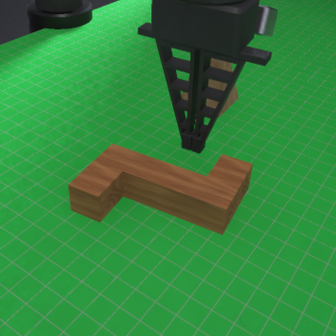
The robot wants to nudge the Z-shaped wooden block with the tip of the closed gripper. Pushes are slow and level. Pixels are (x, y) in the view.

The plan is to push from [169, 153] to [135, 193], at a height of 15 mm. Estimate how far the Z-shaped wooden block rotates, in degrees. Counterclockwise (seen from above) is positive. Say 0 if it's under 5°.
23
